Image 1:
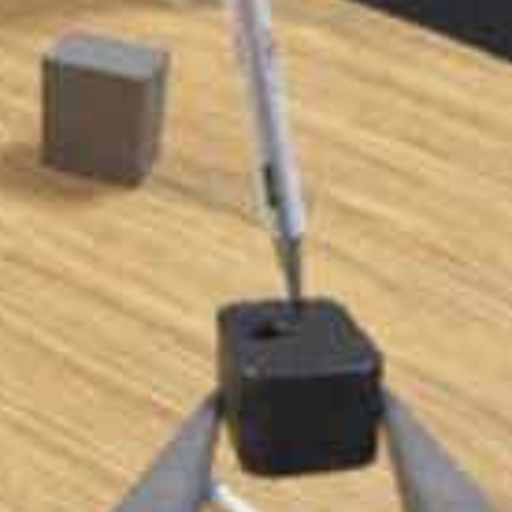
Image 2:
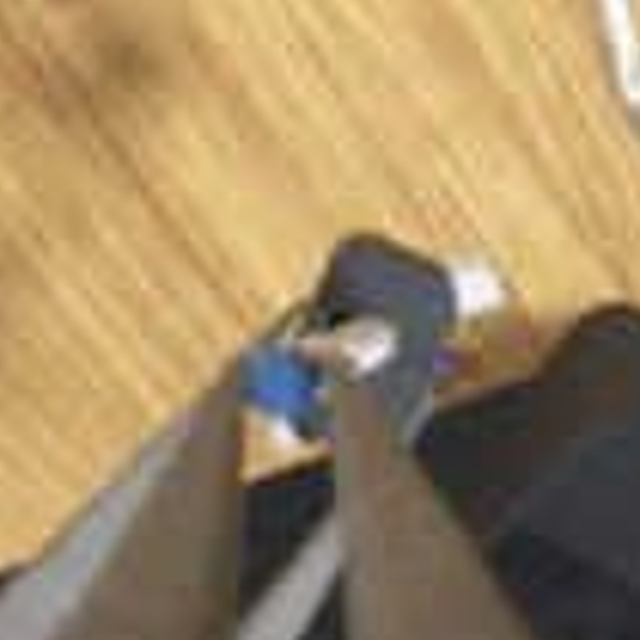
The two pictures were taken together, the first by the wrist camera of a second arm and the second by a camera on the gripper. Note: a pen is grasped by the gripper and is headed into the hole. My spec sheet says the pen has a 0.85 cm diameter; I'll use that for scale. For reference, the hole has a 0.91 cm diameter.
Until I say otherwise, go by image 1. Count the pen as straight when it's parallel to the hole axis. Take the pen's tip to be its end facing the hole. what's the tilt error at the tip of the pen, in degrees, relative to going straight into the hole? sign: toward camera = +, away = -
+3.0°
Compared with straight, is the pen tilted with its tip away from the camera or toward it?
It's tilted with its tip toward the camera.
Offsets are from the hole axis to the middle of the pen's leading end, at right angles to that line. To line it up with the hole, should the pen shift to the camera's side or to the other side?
the camera's side
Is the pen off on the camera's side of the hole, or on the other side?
the other side
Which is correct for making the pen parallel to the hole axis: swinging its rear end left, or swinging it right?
right
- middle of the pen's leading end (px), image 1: (300, 320)
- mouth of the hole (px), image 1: (268, 331)
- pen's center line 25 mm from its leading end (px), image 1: (282, 210)
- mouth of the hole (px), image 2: (343, 336)
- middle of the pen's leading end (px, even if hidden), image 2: (385, 335)
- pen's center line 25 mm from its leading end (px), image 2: (371, 341)
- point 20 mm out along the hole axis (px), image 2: (339, 355)
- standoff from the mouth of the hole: 0.2 mm
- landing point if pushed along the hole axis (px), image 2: (385, 335)
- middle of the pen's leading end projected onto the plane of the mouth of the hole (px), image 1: (300, 321)
